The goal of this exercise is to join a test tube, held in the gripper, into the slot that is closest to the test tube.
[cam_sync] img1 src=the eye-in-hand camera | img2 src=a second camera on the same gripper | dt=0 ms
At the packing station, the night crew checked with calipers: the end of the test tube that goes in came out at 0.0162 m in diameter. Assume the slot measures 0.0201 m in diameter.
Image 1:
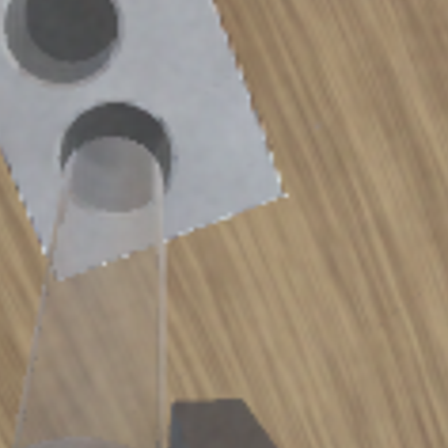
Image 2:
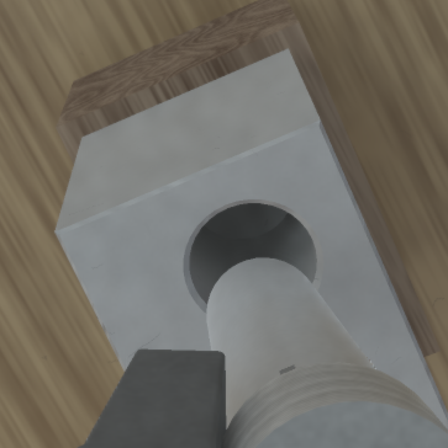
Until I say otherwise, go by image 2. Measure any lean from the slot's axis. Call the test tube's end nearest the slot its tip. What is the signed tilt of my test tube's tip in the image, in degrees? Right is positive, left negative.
-3°
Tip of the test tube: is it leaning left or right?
Left.
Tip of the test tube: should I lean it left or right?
Right.
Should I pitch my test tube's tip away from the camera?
No.
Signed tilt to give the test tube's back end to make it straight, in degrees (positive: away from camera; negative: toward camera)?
+14°
